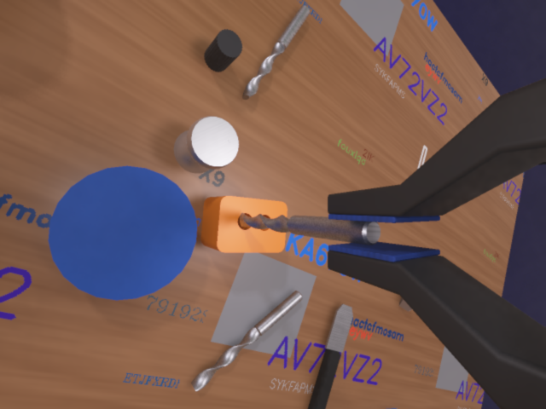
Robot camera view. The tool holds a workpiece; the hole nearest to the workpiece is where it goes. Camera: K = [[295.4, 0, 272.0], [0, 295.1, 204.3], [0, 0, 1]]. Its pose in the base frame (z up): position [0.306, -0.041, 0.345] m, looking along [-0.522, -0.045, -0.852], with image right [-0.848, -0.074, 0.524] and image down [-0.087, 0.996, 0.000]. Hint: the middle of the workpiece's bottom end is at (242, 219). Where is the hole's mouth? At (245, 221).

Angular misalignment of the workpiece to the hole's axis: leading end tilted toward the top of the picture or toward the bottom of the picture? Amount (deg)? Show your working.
Leading end at (242, 219)
50 mm back along its center line: (284, 223)
If it were straight, that would be at (284, 223)
The difference has a component of 0.0 px toward the bottom of the picture
At about 1.91 px/mm, that's 0.0 / 1.91 = 0.0 mm
Its tail end leans asin(0.0 / 50) = 0° that way
Answer: 0 degrees
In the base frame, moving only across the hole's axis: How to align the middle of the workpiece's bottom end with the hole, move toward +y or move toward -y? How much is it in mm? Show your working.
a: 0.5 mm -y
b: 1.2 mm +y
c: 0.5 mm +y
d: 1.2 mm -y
Move toward the bottom of the picture ≈ 1.1 mm, along [0.03, 1.00, 0.00]
Move further from the camera ≈ 3.7 mm, along [-1.00, 0.03, 0.00]
y: 1.1 × 1.0 + 3.7 × 0.03 = 1.2 mm
Answer: b
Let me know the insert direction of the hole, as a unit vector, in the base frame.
[0.00, 0.00, -1.00]
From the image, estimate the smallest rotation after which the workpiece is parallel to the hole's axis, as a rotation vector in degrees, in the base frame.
[0, 0, 0]
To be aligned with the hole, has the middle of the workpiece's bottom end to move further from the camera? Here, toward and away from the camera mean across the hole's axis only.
Yes
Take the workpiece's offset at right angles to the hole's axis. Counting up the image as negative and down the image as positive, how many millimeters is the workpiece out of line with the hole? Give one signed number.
-1.1 mm
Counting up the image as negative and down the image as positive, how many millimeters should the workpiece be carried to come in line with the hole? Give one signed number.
+1.1 mm
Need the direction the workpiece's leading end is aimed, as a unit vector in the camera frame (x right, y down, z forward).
[-0.52, 0.00, 0.85]
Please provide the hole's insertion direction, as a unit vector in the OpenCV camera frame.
[-0.52, 0.00, 0.85]
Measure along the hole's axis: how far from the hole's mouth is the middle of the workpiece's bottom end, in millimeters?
2.8 mm
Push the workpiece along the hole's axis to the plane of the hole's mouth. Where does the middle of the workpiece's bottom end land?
(240, 219)
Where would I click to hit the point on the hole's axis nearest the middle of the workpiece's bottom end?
(247, 221)
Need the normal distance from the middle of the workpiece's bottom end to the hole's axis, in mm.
3.8 mm
